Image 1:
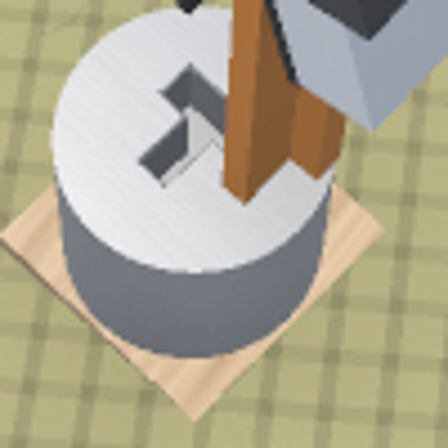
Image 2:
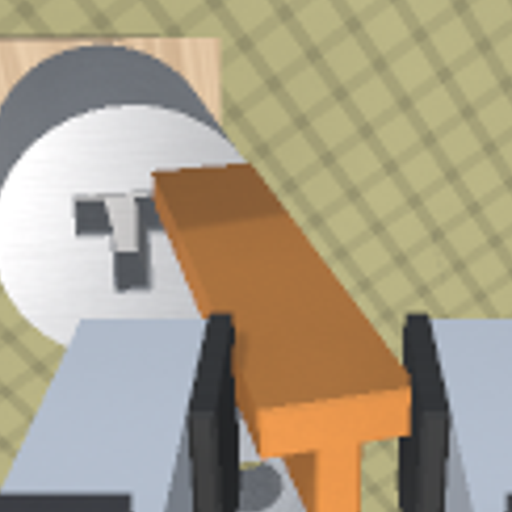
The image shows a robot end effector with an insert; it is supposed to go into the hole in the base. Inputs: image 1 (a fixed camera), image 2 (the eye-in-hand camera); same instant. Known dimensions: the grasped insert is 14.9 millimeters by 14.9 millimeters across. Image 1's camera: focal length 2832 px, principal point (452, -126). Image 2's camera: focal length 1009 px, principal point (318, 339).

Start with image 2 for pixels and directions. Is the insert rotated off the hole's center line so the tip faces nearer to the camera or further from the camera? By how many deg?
Further, 1°
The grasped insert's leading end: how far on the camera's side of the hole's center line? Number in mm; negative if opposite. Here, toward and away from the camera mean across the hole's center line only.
1
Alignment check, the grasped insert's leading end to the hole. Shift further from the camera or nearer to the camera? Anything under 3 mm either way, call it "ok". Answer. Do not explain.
ok
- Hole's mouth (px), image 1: (190, 136)
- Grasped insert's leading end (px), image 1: (267, 161)
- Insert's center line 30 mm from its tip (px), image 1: (275, 78)
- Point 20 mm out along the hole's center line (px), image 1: (191, 83)
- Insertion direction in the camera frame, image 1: [-0.09, 0.45, 0.89]
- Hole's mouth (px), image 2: (131, 243)
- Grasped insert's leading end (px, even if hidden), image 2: (204, 213)
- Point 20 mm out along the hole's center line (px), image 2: (150, 298)
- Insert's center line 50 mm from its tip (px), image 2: (285, 366)
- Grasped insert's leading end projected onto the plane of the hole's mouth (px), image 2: (202, 210)
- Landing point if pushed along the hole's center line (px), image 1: (267, 164)
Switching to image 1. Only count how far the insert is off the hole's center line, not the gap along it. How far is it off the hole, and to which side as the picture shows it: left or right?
11 mm to the right
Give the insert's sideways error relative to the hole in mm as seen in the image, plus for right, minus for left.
+11 mm
